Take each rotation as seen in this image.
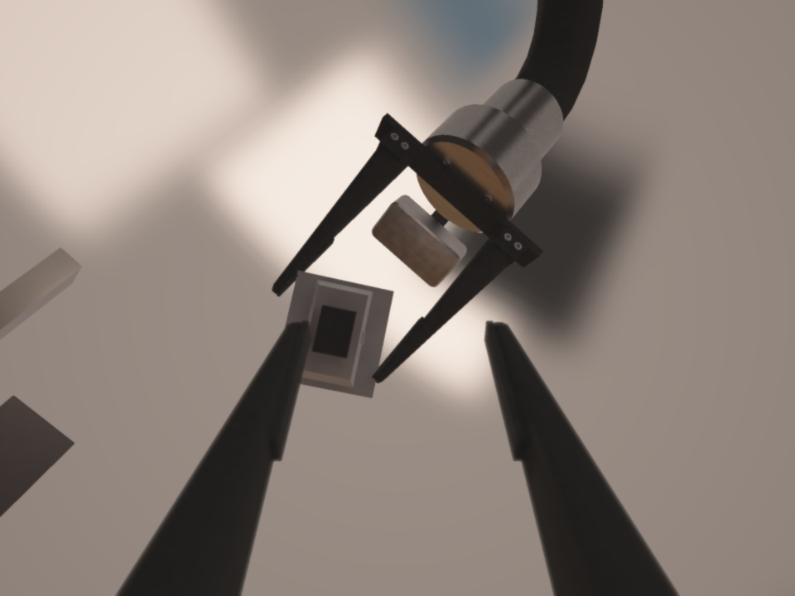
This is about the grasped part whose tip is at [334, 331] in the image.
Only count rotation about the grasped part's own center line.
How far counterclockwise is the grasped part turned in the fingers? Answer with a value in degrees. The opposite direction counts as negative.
29.5
